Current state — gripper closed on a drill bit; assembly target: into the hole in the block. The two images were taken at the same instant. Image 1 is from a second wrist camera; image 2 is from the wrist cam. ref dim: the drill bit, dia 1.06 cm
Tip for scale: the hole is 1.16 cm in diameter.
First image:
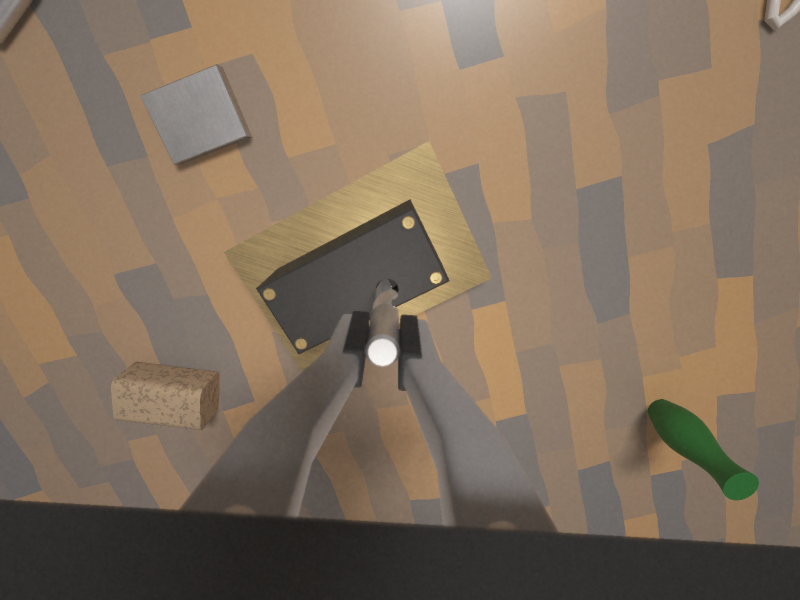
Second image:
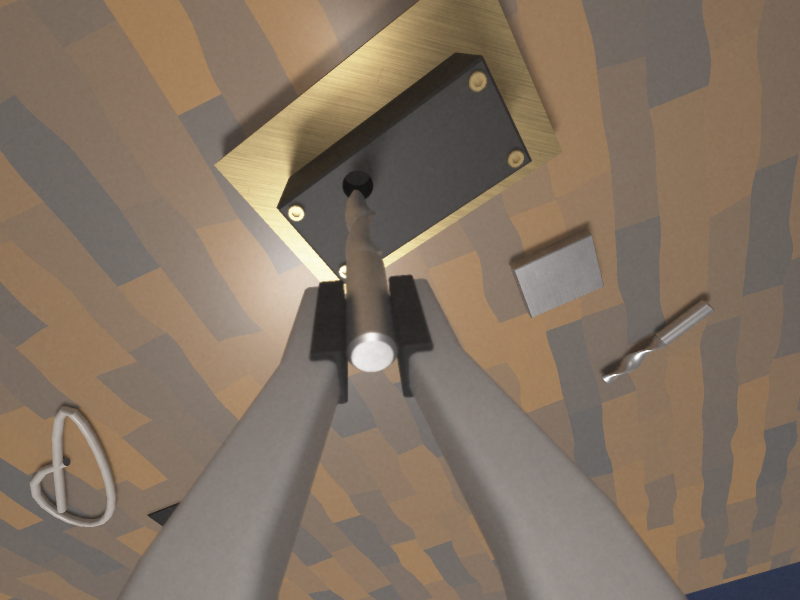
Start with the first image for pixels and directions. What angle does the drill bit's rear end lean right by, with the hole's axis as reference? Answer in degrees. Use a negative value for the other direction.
0.0
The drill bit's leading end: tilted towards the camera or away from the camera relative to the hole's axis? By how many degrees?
away, 3.3°
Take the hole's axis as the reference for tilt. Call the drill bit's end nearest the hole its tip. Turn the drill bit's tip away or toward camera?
toward
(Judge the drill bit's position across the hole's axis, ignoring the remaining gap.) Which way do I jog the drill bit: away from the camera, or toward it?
away
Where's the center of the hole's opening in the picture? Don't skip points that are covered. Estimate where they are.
(387, 289)
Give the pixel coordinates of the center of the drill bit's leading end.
(386, 288)
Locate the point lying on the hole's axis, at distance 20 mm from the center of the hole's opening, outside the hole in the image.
(386, 302)
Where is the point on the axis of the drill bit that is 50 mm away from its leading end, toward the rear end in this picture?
(384, 319)
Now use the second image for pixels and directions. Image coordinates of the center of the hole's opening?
(357, 185)
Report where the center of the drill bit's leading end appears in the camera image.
(359, 203)
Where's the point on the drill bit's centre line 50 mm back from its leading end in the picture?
(365, 275)
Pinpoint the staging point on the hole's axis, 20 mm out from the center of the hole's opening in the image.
(359, 203)
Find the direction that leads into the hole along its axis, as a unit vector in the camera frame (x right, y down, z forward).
[-0.10, -0.52, 0.85]
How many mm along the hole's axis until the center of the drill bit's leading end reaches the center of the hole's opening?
9.9 mm
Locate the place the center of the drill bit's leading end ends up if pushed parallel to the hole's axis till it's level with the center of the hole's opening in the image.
(359, 194)
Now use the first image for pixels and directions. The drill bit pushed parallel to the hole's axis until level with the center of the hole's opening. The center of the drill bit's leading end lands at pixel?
(387, 283)
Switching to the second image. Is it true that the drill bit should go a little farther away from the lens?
No
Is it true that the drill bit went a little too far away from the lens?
Yes
